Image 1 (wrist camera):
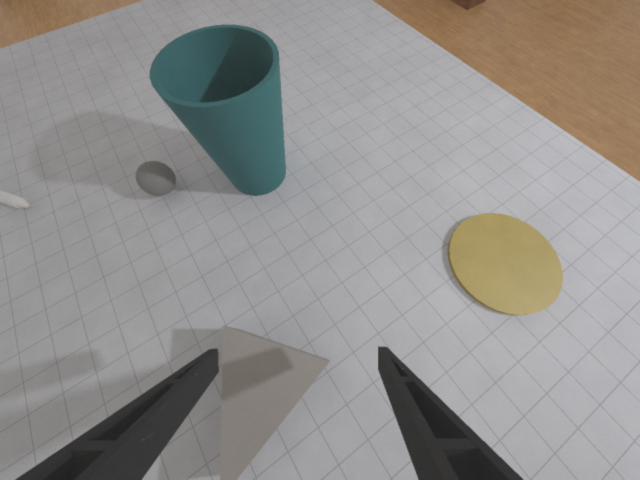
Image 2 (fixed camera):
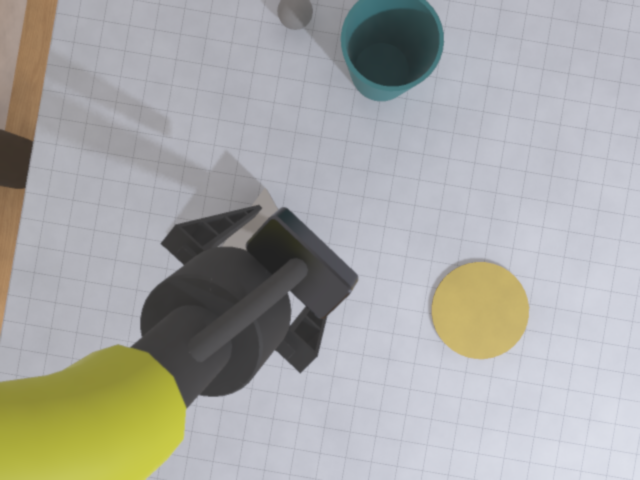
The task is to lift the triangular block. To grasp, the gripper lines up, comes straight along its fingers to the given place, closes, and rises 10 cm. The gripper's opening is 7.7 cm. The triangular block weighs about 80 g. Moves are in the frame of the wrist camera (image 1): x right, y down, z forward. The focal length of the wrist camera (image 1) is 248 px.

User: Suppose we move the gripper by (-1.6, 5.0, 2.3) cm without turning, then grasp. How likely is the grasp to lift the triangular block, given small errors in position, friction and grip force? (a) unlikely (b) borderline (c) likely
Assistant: b

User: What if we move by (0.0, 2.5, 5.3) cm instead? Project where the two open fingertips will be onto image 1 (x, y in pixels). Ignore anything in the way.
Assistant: (249, 359) and (360, 358)

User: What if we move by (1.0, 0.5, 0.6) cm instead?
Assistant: (242, 363) and (394, 361)
